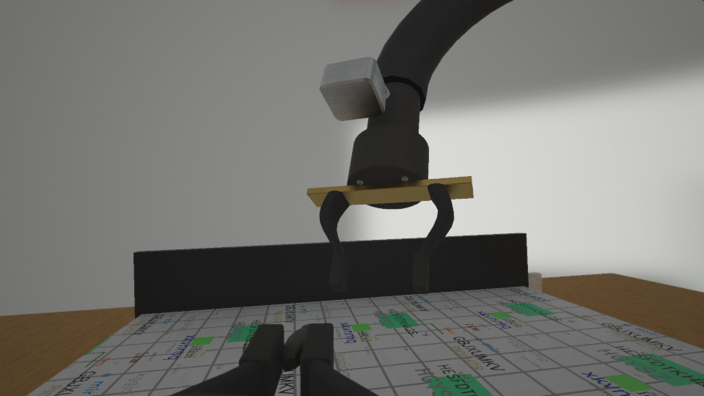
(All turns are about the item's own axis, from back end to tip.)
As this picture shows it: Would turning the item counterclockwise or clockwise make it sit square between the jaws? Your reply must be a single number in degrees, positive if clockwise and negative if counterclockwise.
16.8
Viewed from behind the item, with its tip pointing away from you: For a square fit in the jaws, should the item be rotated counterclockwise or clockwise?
clockwise
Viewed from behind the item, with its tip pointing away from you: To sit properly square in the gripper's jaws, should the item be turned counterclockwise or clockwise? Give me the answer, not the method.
clockwise
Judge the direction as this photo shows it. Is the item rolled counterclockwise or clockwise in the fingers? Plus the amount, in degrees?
16.8 degrees counterclockwise
